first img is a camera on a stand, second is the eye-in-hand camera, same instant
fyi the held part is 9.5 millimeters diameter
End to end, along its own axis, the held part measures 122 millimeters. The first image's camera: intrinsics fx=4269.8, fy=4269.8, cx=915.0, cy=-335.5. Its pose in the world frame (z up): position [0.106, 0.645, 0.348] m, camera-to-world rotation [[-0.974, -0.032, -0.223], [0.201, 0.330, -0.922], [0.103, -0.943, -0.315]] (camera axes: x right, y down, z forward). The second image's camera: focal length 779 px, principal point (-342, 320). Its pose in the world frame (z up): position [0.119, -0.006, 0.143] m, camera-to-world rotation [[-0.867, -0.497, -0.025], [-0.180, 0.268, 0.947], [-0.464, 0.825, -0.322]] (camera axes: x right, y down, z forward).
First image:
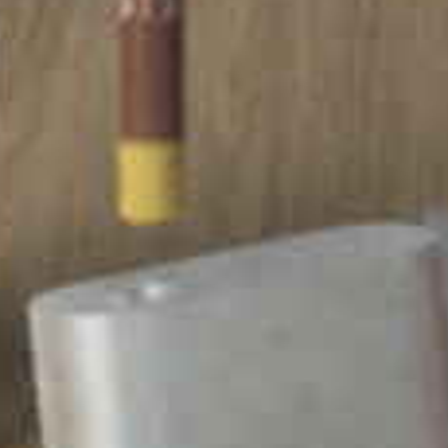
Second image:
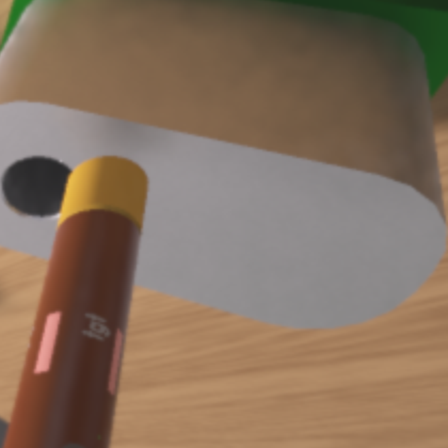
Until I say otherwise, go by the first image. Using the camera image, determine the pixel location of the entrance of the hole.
(139, 291)

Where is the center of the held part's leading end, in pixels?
(153, 219)

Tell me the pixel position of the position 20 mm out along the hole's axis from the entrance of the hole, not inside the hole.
(124, 153)

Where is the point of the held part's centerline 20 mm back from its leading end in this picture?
(152, 82)

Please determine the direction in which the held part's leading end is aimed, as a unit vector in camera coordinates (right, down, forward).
[0.00, 1.00, 0.08]

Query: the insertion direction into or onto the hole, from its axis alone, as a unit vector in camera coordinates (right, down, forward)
[0.09, 0.99, 0.07]

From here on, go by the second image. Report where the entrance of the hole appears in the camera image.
(38, 189)

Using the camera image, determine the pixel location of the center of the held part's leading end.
(108, 180)

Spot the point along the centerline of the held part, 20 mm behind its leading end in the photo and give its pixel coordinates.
(88, 280)

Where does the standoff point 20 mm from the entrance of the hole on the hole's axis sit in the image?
(6, 267)

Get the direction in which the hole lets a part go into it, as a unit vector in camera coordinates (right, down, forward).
[0.51, -0.64, 0.58]

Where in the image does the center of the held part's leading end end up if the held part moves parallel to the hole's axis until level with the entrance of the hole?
(118, 150)

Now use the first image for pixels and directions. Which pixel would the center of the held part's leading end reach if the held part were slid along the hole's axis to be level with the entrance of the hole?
(159, 273)

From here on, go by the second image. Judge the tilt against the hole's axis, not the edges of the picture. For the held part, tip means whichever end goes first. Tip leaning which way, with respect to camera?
Toward the camera.

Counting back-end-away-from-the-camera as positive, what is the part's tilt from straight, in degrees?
4 degrees

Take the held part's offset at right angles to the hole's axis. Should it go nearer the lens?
No

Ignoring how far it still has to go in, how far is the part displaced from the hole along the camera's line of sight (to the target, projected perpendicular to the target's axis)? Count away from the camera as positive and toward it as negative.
-9 mm

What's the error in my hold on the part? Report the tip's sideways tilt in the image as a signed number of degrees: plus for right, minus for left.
-4°

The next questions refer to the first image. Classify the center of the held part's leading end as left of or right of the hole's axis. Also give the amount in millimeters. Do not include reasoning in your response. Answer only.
3 mm right

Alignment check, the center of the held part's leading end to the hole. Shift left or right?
Left

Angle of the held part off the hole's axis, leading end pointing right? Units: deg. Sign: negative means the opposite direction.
-5

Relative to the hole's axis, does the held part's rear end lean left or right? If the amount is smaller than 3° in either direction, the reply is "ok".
Right
